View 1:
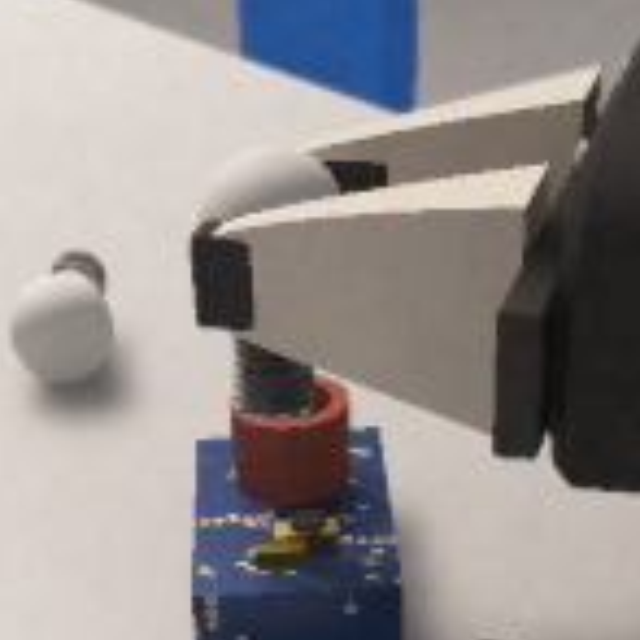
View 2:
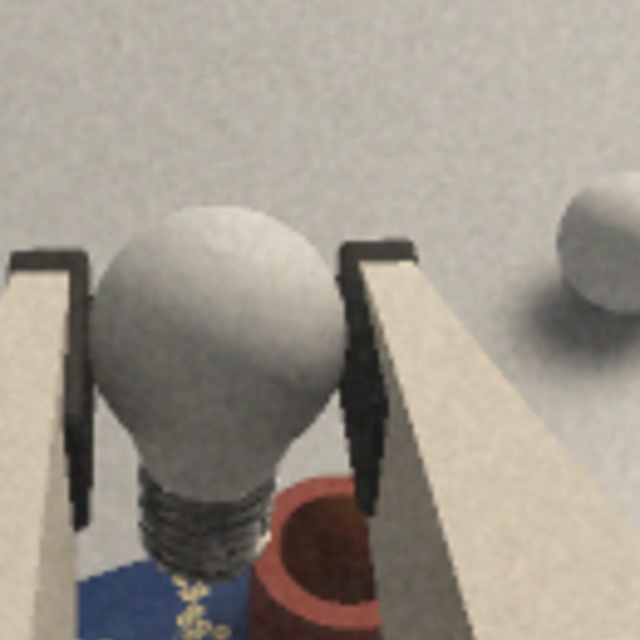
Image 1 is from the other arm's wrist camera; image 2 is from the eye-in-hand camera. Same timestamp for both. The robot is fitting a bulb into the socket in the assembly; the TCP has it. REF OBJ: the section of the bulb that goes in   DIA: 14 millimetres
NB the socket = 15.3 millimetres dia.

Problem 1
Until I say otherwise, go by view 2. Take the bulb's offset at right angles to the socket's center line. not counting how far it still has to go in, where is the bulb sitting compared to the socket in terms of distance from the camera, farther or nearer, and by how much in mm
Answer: nearer, 5 mm
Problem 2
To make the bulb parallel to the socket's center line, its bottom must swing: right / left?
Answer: Right
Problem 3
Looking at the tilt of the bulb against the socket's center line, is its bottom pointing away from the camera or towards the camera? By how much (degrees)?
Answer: 1 degree away
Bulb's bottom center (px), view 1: x=274, y=403
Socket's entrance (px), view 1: x=289, y=399
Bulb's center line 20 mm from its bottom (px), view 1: x=272, y=284
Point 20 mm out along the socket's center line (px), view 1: x=284, y=289
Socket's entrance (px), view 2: x=346, y=546
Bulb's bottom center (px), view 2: x=204, y=532
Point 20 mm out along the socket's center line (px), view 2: x=361, y=423
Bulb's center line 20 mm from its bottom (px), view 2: x=213, y=402
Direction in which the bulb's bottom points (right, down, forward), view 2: [-0.09, 0.76, 0.65]
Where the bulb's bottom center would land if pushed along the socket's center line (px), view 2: x=203, y=574
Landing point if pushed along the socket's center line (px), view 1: x=276, y=443
